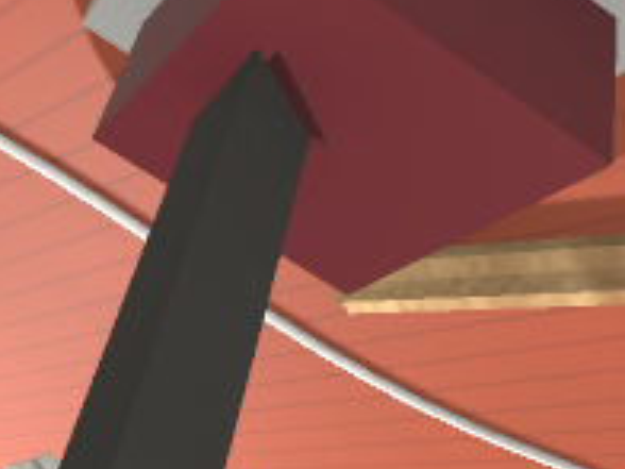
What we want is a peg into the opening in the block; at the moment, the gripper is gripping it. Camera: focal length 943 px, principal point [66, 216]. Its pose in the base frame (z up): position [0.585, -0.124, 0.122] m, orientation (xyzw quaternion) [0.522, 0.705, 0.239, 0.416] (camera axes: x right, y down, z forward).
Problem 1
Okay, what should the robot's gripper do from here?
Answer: Tilt the peg's rear end 6 degrees away from the camera, pivoting on its tip. Twist it 3 degrees clockwise, as seen from its rear end. Move the peg 2 mm right and 1 mm away from the camera. Then slide it straight in.

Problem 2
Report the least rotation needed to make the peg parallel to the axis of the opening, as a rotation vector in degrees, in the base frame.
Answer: [-1, 6, 0]

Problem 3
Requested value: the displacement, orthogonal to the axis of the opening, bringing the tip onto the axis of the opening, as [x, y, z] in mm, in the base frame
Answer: [1.0, 1.9, 0.0]

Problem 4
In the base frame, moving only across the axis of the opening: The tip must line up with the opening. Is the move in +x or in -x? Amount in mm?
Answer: +x, 1 mm
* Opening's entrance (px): [267, 108]
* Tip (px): [252, 104]
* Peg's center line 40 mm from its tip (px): [154, 399]
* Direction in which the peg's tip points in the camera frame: [0.33, -0.70, 0.63]
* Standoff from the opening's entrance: 1 mm
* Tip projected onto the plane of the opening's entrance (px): [254, 97]
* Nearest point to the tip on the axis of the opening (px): [265, 115]
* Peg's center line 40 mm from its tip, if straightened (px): [148, 422]
